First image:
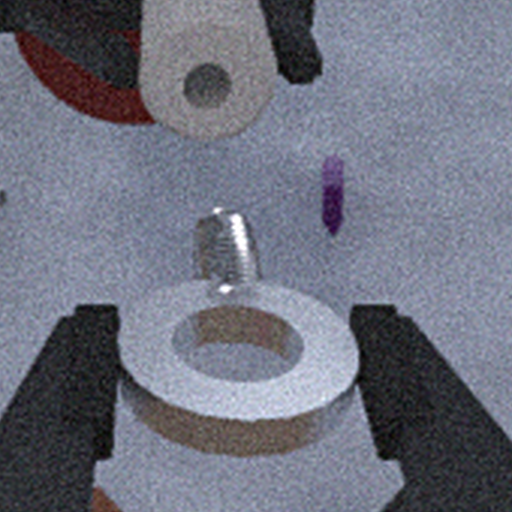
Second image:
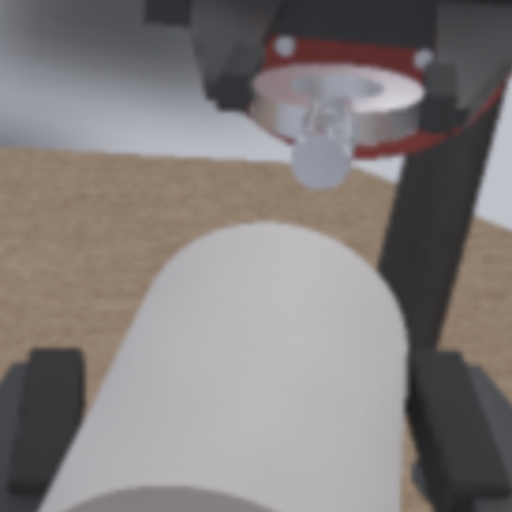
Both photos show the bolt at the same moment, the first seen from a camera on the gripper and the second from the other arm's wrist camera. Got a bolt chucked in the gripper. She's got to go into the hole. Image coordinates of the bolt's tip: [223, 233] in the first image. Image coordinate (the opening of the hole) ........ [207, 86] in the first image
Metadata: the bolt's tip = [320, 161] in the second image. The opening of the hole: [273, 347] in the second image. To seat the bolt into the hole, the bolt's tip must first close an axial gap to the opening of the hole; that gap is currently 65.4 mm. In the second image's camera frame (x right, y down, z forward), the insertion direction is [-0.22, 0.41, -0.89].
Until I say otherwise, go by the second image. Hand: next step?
It's lined up and straight, so guide it straight in.
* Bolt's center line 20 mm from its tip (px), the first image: [230, 302]
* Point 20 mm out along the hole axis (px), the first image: [211, 122]
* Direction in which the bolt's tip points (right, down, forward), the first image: [0.01, -0.49, 0.87]
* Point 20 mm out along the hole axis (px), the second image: [291, 277]
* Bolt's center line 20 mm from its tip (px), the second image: [329, 124]
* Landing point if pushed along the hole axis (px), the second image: [273, 346]
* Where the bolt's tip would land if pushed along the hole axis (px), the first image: [207, 85]
